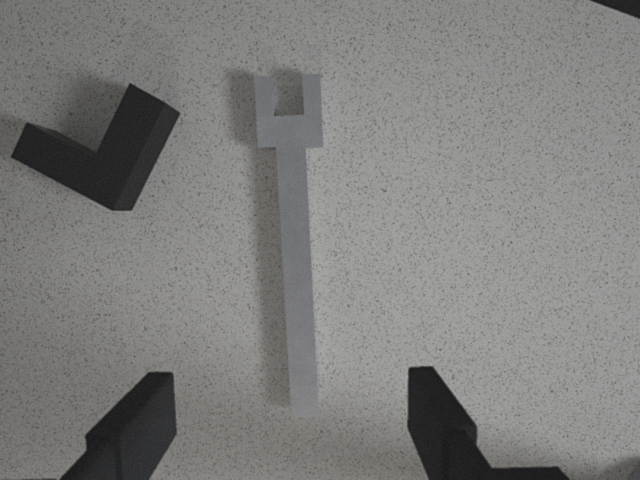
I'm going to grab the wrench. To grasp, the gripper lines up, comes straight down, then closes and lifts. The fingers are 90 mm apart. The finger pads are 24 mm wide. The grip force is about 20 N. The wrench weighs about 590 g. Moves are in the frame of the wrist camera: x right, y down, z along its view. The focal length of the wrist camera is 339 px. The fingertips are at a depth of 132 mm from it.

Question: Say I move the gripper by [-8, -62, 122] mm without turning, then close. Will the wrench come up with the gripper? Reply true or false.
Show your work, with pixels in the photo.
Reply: Open fingertips: [234, 241] and [354, 239]
Their height above the table: 6 mm
Way in: clear.
The fingers overlap it by 6 mm from their tips.
Width at the pads: 21 mm
Once gripped, the pads press on it head-on.
Weight: about 590 g
Center of mass: [296, 237], 2 mm horizontally from the middle of where it's gripped
The pads can hold that.
Answer: true
